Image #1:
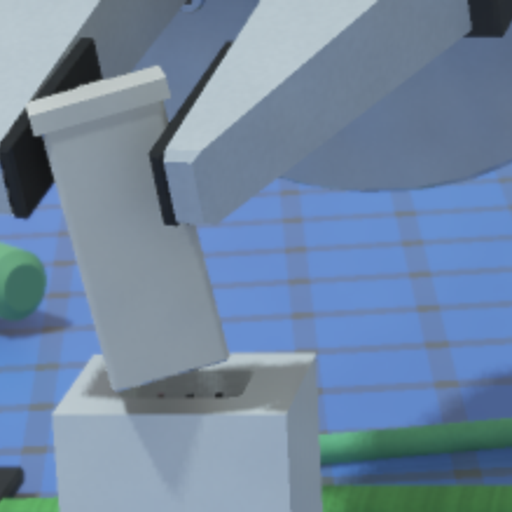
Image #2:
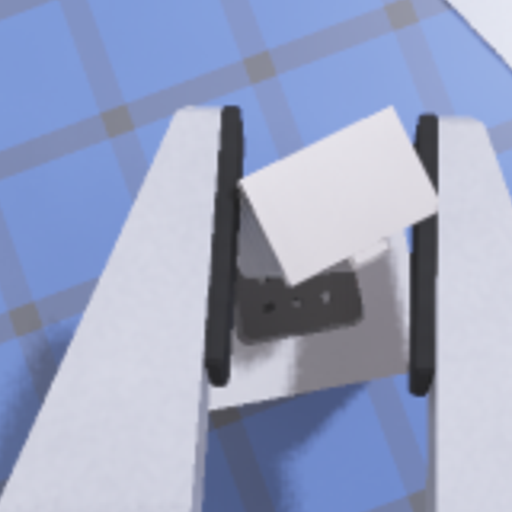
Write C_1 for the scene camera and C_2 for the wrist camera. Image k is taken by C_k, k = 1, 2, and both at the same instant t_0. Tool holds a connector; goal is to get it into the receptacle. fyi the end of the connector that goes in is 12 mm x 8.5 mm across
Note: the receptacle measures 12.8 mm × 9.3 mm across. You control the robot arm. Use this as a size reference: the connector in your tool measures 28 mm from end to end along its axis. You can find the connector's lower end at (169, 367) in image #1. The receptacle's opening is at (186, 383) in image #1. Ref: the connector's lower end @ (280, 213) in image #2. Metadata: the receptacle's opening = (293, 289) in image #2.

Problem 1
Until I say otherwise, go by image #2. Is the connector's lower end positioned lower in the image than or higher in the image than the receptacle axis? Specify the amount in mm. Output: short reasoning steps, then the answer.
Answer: Tip at (280, 213), receptacle at (293, 289)
Gap along the axis ≈ 4.0 mm
Pushed straight in, it lands at (281, 214)
Its miss has a component of 74.3 px up in the image
Scale that way ≈ 10.17 px/mm
Offset = 74.3 / 10.17 = 7.3 mm
Final answer: higher, 7.3 mm

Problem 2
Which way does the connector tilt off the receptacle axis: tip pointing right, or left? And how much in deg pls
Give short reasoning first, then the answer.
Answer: Tip at (280, 213)
20 mm back along its center line: (321, 200)
If it were straight, that would be at (272, 205)
The difference has a component of 49.3 px right
At about 12.08 px/mm, that's 49.3 / 12.08 = 4.1 mm
Its rear end leans asin(4.1 / 20) = 12° that way, so its tip points left
Final answer: left, 12°

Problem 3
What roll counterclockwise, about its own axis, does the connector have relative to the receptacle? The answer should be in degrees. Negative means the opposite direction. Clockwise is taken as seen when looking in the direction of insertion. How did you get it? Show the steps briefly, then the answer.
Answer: Across its tip, its midline runs from (261, 173) to (299, 253)
Matched to the receptacle, that would run from (272, 170) to (288, 257)
So it's rolled about 16° counterclockwise
Final answer: 16

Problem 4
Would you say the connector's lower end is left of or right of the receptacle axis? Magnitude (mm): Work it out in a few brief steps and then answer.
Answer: Tip at (280, 213), receptacle at (293, 289)
Gap along the axis ≈ 4.0 mm
Pushed straight in, it lands at (281, 214)
Its miss has a component of 11.9 px left
Scale that way ≈ 10.12 px/mm
Offset = 11.9 / 10.12 = 1.2 mm
Final answer: left, 1.2 mm

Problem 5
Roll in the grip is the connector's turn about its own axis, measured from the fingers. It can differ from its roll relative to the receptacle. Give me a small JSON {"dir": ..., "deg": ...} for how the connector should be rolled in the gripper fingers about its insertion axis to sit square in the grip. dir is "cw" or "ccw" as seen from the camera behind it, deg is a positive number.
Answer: {"dir": "cw", "deg": 29}
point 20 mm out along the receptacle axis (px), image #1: (175, 189)
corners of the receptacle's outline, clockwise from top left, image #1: (134, 369), (255, 369), (240, 397), (116, 397)
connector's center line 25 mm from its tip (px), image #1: (103, 122)
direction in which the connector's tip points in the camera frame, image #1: [0.26, 0.91, 0.33]
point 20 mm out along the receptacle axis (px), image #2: (287, 293)
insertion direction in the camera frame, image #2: [0.02, 0.11, 0.99]
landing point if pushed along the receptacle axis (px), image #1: (171, 406)
